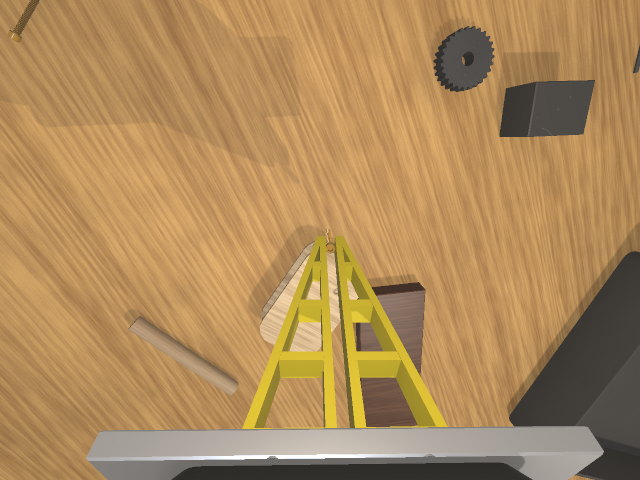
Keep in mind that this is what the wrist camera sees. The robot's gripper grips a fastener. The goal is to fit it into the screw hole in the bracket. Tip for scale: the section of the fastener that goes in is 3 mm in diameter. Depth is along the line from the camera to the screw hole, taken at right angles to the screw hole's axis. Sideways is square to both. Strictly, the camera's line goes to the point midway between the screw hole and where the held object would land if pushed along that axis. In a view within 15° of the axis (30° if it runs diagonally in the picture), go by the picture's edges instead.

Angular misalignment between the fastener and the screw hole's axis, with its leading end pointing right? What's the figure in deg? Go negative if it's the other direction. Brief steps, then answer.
Leading end at (327, 231)
20 mm back along its center line: (329, 244)
If it were straight, that would be at (333, 242)
The difference has a component of 4.1 px left
At about 2.07 px/mm, that's 4.1 / 2.07 = 2.0 mm
Its rear end leans asin(2.0 / 20) = 6° that way, so its leading end points right
Answer: 6

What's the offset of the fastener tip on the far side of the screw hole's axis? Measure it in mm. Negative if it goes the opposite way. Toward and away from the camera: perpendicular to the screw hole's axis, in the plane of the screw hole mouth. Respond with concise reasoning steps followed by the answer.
Leading end at (327, 231), screw hole at (336, 291)
Gap along the axis ≈ 16.1 mm
Pushed straight in, it lands at (323, 223)
Its miss has a component of 68.0 px towards the camera
Scale that way ≈ 1.49 px/mm
Offset = 68.0 / 1.49 = 45.6 mm
Answer: -45.6

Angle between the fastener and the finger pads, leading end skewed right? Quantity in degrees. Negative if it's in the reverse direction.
0
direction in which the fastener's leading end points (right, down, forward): [-0.02, -0.35, 0.94]
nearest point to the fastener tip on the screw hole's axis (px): (341, 304)
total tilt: 6°
